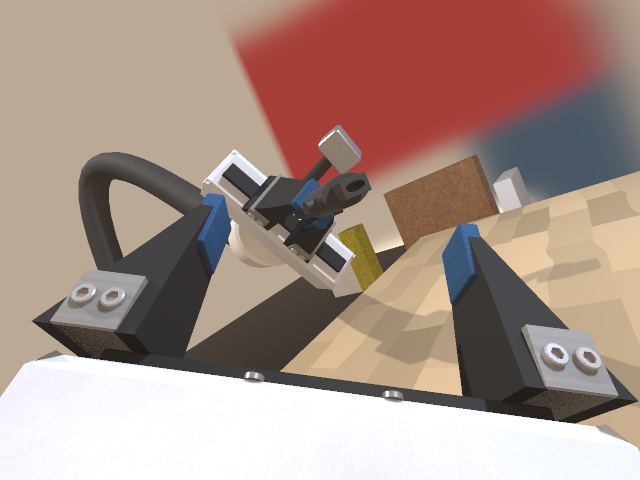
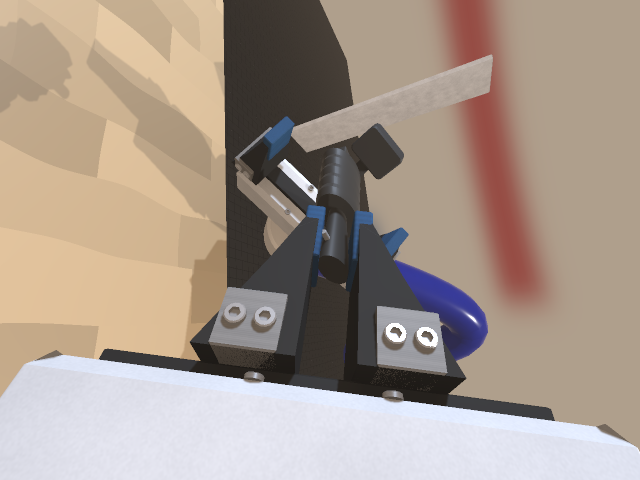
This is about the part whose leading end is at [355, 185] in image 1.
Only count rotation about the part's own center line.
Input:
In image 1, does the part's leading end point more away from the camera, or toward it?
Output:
toward

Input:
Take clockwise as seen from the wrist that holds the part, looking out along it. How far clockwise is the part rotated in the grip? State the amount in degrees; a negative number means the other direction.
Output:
-27.0

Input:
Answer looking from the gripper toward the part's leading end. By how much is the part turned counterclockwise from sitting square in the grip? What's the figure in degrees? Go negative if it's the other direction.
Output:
27.0

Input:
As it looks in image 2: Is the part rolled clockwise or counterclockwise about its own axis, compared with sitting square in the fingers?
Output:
counterclockwise
